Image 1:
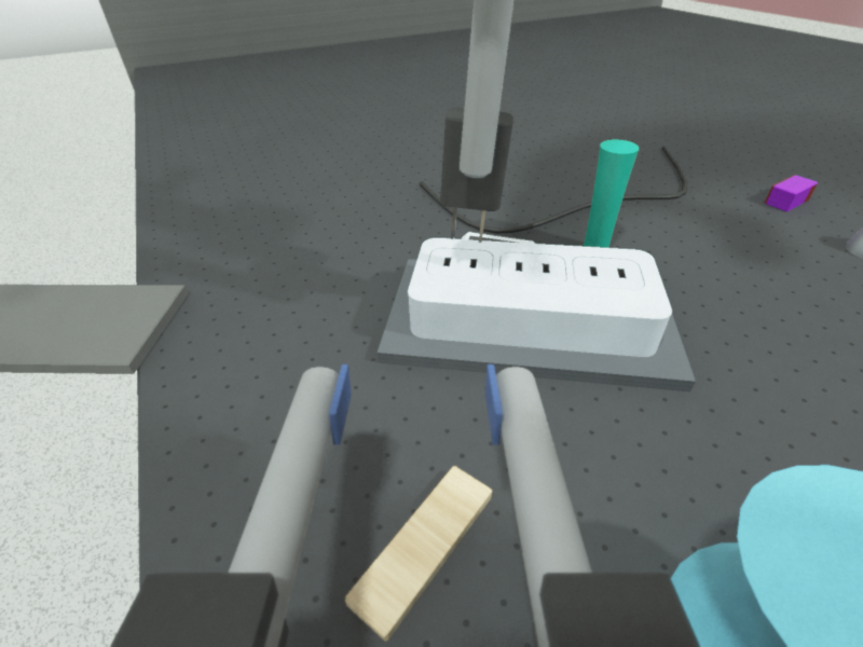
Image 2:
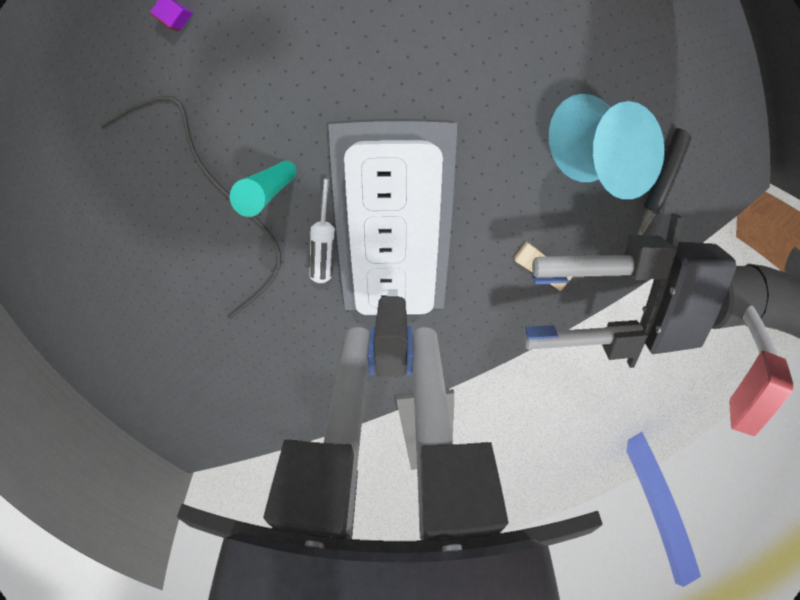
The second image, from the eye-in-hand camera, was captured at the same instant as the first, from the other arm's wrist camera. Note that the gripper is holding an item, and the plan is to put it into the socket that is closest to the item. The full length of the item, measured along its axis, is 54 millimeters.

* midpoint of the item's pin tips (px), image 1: [466, 238]
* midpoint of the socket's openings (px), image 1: [460, 262]
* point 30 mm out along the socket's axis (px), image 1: [461, 206]
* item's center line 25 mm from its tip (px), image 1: [472, 186]
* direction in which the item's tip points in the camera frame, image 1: [-0.05, 0.77, 0.64]
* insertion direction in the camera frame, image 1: [0.02, 0.76, 0.65]
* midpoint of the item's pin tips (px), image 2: [393, 299]
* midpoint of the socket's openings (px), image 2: [386, 288]
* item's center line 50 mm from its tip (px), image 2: [391, 352]
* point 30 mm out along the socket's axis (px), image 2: [386, 316]
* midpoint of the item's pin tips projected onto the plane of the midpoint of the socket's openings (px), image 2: [392, 284]
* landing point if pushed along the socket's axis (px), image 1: [465, 267]
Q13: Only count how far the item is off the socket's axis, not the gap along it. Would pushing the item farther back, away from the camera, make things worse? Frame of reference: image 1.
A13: No
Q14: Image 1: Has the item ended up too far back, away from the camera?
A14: No
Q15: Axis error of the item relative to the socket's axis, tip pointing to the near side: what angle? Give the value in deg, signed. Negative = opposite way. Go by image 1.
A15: 1
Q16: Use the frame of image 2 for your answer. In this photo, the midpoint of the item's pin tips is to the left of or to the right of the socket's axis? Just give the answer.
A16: right
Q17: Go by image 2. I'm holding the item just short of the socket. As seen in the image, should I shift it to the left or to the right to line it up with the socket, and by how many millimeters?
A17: To the left, 4 mm
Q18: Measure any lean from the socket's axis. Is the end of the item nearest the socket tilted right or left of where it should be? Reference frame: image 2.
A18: right
